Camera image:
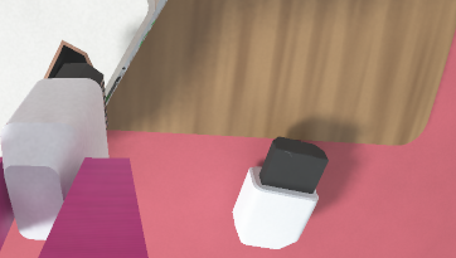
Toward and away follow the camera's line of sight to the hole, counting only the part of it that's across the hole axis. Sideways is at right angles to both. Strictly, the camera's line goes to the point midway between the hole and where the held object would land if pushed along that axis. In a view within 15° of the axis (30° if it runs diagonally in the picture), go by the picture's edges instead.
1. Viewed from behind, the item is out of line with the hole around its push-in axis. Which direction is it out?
Counterclockwise

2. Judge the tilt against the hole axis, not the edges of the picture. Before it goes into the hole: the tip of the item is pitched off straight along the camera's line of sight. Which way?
Toward the lens

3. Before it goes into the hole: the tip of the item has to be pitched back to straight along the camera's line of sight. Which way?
Away from the lens

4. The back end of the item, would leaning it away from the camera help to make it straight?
No

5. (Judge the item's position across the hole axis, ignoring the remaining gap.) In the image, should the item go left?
Yes

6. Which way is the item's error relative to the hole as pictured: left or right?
Right
